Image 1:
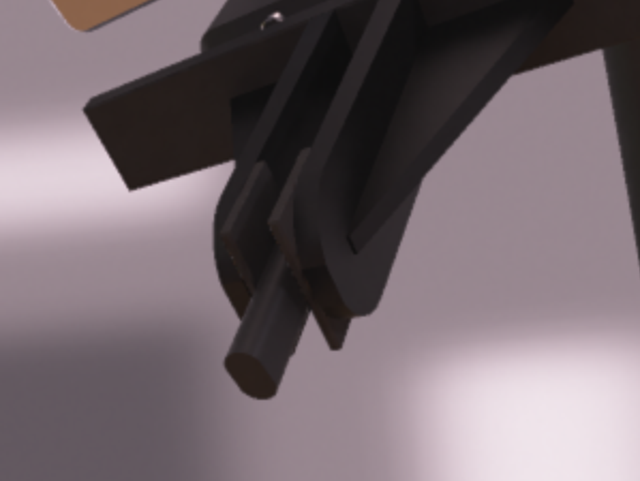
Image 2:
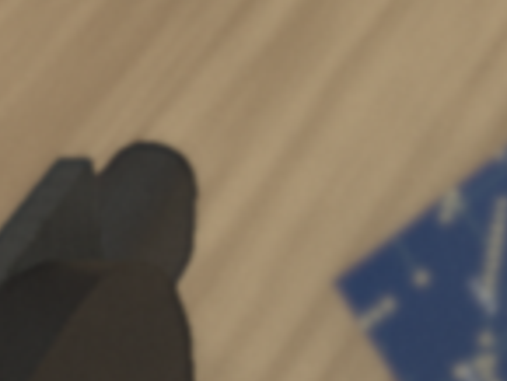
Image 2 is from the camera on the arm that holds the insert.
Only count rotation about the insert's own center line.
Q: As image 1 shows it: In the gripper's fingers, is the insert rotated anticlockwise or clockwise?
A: anticlockwise
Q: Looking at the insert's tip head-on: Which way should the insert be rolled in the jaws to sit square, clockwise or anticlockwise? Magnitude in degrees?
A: clockwise, 6.4 degrees
